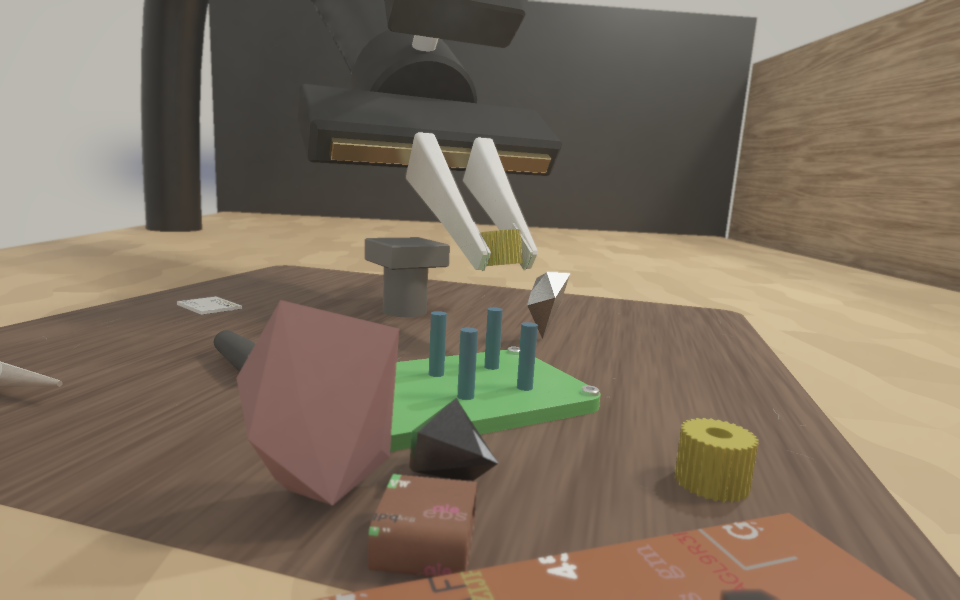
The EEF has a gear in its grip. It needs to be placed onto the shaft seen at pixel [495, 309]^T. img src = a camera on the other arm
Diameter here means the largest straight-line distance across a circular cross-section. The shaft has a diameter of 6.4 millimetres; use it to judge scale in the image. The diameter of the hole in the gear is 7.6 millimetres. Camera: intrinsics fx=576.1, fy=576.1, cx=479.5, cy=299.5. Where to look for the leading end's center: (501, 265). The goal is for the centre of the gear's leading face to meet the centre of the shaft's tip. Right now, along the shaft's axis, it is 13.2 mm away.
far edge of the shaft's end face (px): (495, 307)
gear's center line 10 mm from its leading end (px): (499, 244)
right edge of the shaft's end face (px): (502, 309)
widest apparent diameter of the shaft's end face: 15 px
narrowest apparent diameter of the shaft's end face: 3 px
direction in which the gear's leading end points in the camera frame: [0.09, 0.99, 0.06]
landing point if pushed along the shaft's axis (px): (499, 291)
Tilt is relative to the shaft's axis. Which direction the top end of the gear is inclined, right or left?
It is inclined to the left.
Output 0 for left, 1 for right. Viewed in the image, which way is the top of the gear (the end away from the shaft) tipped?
0
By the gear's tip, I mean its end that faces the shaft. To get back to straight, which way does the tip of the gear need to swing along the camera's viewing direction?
Away from the camera
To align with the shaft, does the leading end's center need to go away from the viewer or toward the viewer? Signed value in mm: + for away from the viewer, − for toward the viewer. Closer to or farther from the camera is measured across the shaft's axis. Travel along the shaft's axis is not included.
-38.8
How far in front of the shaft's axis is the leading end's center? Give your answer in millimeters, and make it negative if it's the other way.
-38.8
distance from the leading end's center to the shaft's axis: 38.8 mm
